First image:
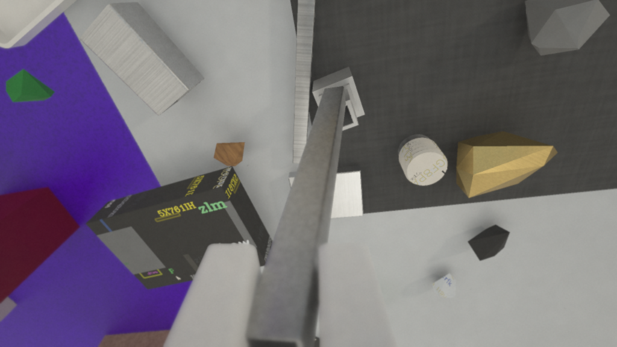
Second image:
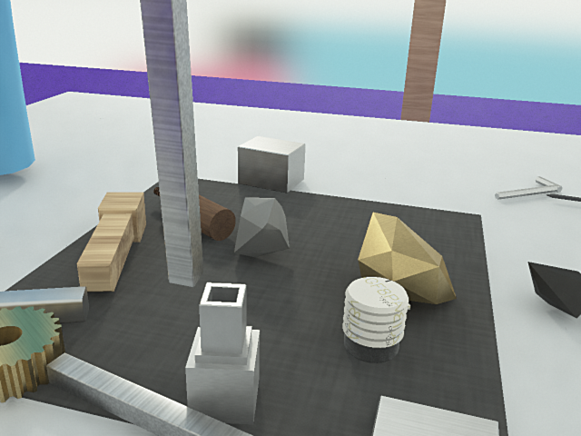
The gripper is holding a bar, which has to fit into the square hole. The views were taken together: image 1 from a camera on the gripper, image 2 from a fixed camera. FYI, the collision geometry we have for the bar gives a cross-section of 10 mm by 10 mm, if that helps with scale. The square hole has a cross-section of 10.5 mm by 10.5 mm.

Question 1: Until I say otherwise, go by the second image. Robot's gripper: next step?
Swing the bar's tail end 7° away from the camera, pivoting on its tip. Twist it 12° counterclockwise, as seen from its tail end. Shift the bar 13.4 mm right and 3.8 mm toward the camera. Then guide it straight in.
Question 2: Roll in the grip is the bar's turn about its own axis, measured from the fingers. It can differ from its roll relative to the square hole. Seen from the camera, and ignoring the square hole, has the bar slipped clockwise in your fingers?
No
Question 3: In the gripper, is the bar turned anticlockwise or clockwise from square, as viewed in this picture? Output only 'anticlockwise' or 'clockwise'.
anticlockwise
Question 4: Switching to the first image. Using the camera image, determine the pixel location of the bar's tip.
(335, 97)
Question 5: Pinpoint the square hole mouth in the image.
(341, 117)
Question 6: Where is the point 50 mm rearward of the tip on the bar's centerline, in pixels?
(324, 143)
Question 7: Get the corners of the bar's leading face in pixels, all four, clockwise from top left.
(323, 88), (343, 85), (346, 105), (326, 107)
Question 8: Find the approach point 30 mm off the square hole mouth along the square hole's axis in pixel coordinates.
(344, 141)
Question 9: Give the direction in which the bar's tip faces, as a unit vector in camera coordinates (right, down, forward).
[0.15, -0.56, 0.82]
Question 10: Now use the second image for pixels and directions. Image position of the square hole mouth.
(223, 294)
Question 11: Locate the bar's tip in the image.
(186, 276)
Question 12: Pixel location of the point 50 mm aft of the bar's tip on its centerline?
(176, 153)
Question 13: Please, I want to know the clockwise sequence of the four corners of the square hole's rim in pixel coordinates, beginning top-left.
(211, 286), (239, 287), (235, 302), (207, 301)
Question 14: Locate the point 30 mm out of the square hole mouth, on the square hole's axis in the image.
(222, 220)
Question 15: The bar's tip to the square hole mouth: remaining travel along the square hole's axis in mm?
5.9 mm
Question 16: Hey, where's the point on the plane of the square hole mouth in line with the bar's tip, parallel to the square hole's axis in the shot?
(187, 290)
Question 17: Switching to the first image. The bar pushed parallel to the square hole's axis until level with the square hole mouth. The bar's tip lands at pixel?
(334, 93)
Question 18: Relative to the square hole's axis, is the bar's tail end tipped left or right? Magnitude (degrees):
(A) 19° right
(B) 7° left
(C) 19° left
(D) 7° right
B
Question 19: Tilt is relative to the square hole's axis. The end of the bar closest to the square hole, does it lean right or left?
It leans right.
